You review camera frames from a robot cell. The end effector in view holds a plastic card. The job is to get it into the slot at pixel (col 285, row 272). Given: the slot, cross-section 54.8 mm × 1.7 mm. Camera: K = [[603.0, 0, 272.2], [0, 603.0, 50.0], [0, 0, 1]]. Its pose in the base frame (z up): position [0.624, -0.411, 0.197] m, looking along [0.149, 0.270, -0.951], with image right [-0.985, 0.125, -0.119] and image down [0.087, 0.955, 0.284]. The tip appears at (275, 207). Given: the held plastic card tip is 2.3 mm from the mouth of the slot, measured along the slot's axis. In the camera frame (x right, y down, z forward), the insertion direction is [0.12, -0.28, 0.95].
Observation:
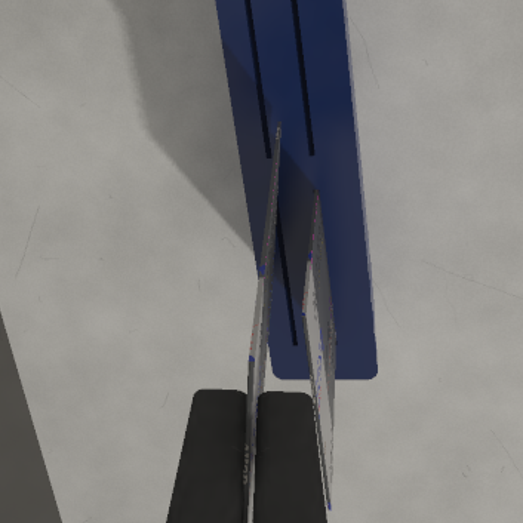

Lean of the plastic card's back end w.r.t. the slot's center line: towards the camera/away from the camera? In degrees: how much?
1° towards

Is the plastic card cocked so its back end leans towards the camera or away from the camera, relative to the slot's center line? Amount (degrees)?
1° towards

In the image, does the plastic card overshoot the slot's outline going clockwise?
Yes.

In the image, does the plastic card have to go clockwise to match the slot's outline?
No.

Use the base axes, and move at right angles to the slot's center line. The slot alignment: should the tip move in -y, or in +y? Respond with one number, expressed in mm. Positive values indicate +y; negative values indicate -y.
24

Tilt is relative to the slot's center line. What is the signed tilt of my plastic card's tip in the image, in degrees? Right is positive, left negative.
-3°

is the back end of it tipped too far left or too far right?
right

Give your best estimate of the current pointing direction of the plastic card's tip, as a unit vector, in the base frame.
[0.06, 0.00, -1.00]

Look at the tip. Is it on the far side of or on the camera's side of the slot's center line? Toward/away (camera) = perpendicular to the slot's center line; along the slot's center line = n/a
Camera's side

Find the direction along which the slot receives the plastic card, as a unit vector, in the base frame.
[0.00, 0.00, -1.00]

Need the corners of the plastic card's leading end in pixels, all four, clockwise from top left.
(277, 125), (281, 126), (273, 282), (270, 282)

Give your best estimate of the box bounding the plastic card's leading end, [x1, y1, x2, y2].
[270, 125, 281, 282]

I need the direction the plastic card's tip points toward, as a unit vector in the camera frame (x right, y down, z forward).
[0.06, -0.28, 0.96]

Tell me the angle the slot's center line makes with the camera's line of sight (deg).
37

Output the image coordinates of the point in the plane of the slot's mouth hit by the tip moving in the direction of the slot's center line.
(276, 203)

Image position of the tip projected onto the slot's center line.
(284, 276)
